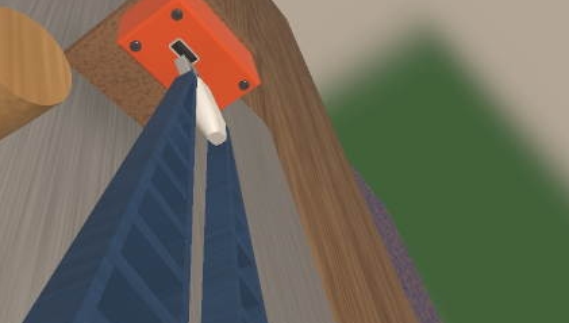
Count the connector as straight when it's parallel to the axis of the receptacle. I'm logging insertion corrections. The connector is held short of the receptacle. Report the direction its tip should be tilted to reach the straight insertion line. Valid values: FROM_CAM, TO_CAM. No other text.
FROM_CAM
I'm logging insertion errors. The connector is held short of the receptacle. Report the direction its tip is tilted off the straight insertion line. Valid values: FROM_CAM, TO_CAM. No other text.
TO_CAM
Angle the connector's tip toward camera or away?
away
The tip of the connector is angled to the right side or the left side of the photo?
It is angled to the left side.
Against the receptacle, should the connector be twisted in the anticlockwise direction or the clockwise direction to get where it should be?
anticlockwise
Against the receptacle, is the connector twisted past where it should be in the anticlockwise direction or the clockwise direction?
clockwise
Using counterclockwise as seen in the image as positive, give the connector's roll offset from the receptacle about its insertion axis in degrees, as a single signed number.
-10
